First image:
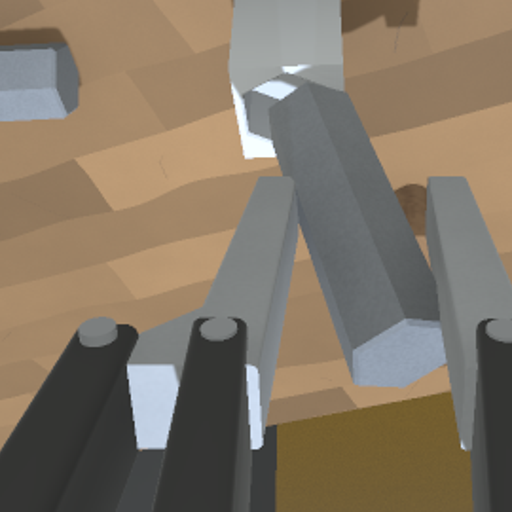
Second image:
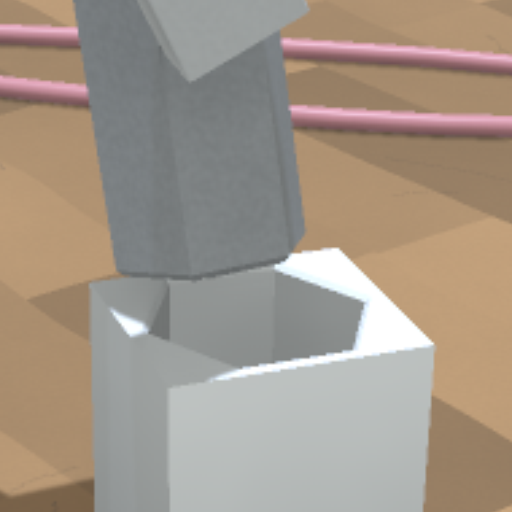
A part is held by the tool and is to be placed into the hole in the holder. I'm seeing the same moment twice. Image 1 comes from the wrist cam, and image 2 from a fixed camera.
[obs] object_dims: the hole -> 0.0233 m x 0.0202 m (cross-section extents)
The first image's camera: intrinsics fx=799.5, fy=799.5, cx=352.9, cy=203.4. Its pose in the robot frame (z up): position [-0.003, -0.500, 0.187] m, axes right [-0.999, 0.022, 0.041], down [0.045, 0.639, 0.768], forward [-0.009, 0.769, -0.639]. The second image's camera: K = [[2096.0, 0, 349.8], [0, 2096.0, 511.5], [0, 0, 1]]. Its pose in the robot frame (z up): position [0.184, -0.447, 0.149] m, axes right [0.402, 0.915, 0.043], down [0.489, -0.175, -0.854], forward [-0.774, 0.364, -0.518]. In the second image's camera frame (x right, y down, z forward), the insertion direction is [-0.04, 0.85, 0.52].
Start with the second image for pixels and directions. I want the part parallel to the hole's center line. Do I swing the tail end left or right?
right
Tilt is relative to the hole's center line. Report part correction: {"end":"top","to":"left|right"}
{"end":"top","to":"right"}
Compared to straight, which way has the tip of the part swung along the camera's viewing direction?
Toward the camera
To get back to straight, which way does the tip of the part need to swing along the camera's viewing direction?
Away from the camera
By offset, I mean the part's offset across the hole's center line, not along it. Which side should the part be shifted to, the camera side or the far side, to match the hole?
The camera side, 2.6 mm.
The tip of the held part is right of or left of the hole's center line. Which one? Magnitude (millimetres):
left, 4.6 mm
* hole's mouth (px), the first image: (291, 113)
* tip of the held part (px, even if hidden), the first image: (308, 116)
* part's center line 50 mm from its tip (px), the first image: (379, 293)
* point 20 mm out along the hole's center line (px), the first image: (290, 180)
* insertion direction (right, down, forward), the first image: [-0.04, -0.77, 0.64]
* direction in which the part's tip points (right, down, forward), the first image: [-0.28, -0.69, 0.67]
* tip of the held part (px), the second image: (213, 258)
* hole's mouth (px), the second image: (258, 313)
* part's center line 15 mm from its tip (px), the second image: (191, 108)
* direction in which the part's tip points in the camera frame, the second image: [0.12, 0.94, 0.33]
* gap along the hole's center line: 4.6 mm
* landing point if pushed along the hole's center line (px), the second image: (213, 300)
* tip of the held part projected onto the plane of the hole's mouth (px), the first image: (308, 102)
